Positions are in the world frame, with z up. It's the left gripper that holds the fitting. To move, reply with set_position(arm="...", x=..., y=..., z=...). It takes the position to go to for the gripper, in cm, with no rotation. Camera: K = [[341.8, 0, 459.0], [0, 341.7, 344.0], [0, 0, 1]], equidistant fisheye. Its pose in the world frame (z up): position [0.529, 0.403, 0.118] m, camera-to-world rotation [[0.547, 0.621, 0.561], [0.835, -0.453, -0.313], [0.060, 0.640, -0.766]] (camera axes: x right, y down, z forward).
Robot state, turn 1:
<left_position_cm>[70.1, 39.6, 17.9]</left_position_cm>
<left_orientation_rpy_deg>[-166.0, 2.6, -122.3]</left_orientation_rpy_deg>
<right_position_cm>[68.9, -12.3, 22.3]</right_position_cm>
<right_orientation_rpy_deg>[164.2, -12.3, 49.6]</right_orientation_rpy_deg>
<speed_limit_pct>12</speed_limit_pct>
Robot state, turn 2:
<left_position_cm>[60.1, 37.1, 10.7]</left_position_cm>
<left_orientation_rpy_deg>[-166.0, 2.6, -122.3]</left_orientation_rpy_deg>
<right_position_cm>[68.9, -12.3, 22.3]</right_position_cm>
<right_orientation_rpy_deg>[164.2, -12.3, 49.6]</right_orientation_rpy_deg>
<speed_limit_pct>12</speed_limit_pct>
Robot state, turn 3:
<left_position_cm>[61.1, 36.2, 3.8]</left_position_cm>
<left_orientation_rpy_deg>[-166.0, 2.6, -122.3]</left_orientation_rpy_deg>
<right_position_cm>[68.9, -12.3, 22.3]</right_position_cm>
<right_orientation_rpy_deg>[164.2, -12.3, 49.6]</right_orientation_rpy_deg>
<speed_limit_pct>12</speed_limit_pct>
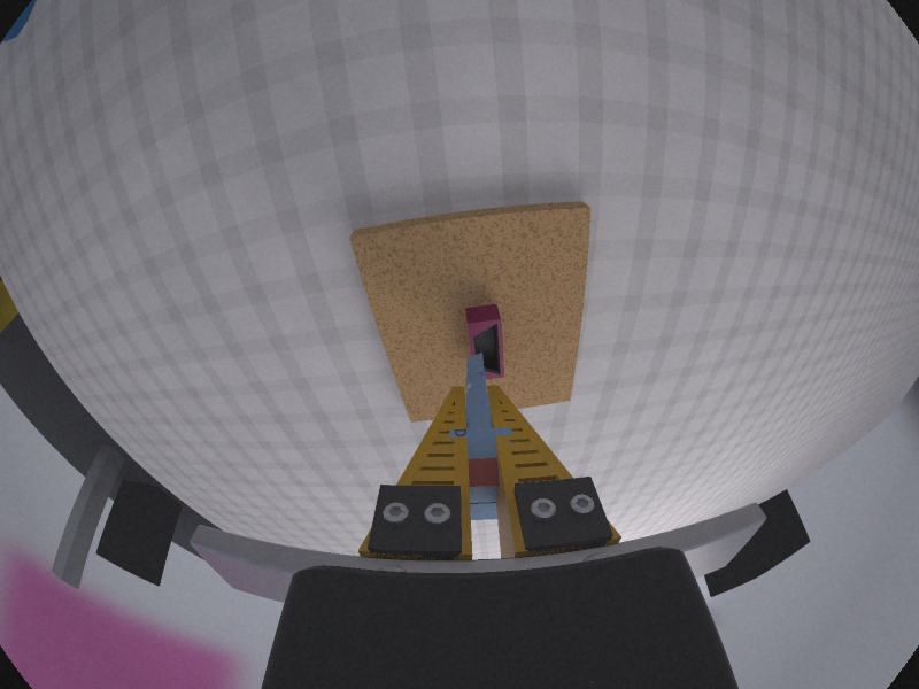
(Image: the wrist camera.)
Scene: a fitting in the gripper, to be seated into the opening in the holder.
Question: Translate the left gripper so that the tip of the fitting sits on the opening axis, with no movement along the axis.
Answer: set_position(arm="left", x=61.4, y=36.7, z=3.8)

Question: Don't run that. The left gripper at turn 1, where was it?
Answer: [70.1, 39.6, 17.9]

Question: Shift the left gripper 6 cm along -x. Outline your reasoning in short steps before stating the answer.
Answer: Now at [61.1, 36.2, 3.8]
Move by [-6.0, 0.0, 0.0]
x: 61.1 - 6.0 = 55.1
y: 36.2 + 0.0 = 36.2
z: 3.8 + 0.0 = 3.8
Final answer: set_position(arm="left", x=55.1, y=36.2, z=3.8)
